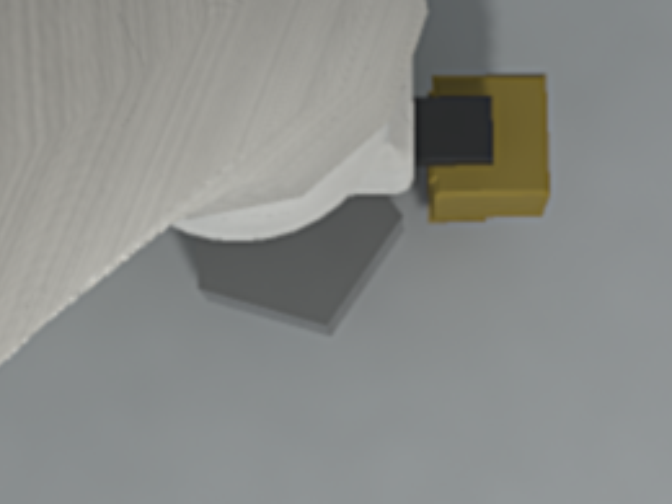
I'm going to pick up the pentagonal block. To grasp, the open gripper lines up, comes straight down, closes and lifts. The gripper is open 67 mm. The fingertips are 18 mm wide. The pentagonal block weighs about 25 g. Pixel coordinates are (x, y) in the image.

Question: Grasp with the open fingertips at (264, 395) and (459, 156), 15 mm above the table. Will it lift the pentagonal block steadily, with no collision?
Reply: Yes.
